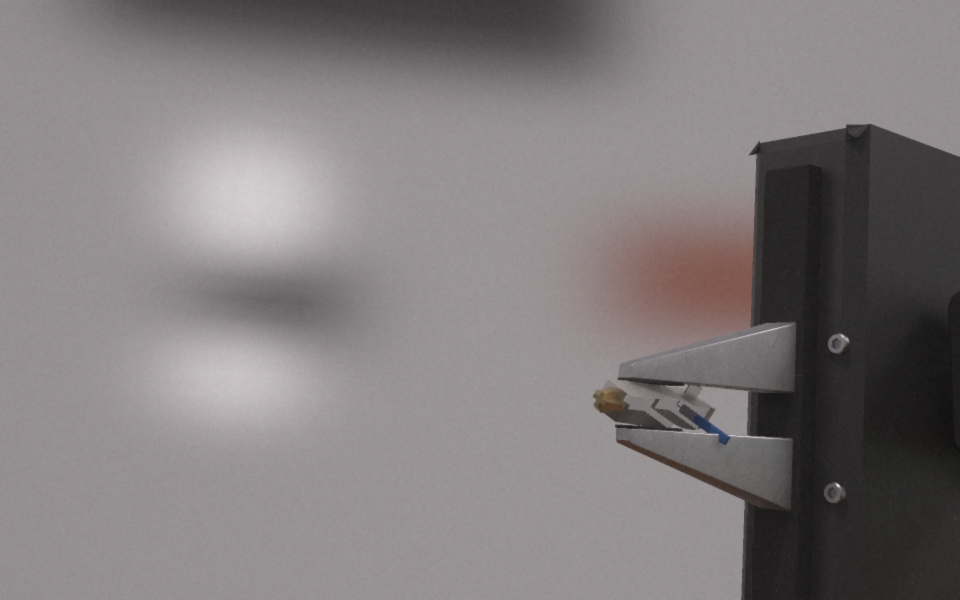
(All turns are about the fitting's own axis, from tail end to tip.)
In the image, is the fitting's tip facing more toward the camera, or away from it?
toward
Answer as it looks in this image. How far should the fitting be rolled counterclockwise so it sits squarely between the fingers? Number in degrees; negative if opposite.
31
